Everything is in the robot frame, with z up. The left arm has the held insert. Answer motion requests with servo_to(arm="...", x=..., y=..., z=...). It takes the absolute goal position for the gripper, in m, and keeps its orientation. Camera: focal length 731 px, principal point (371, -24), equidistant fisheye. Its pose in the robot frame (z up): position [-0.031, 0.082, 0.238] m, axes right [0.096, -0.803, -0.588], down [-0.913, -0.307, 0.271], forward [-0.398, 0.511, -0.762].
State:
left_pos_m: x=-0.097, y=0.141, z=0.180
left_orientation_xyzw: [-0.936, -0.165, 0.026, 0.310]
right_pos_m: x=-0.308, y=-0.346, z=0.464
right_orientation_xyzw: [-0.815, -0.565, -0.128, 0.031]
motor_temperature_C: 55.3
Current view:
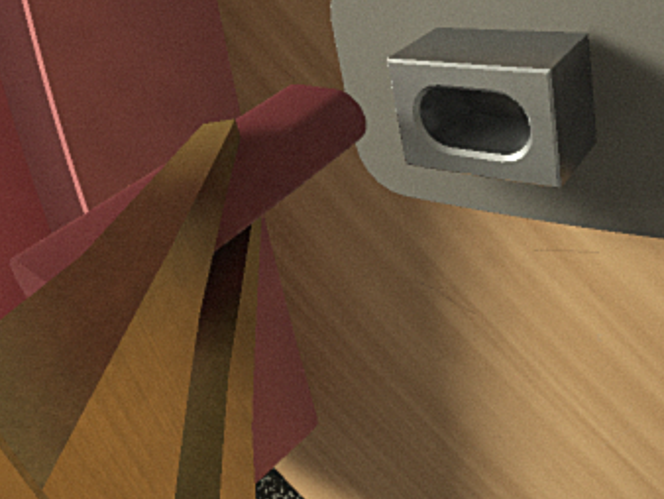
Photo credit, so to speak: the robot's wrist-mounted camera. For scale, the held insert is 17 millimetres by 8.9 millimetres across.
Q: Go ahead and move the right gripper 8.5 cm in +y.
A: servo_to(arm="right", x=-0.308, y=-0.261, z=0.464)

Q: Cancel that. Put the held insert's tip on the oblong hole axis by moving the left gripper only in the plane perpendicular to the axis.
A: servo_to(arm="left", x=-0.088, y=0.117, z=0.180)
